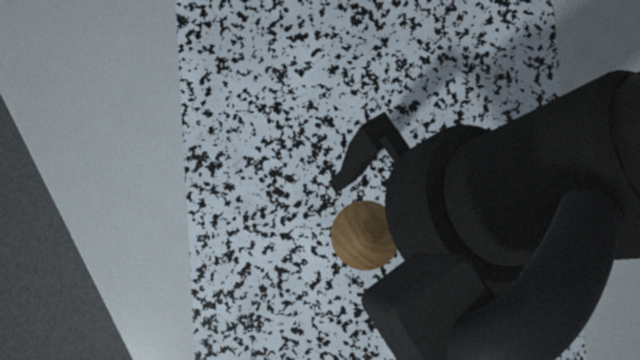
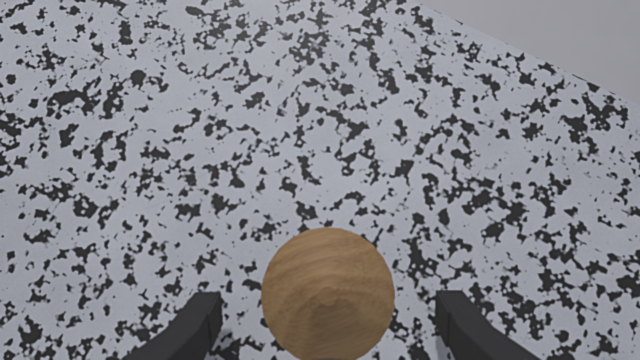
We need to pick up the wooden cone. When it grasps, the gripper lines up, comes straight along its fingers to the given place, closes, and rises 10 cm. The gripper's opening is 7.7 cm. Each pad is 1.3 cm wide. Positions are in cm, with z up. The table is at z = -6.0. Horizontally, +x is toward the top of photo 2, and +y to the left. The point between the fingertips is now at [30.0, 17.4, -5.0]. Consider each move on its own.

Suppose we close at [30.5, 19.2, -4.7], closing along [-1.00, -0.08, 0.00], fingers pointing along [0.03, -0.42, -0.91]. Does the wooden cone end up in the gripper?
No

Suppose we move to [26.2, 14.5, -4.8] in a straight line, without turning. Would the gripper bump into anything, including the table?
No.
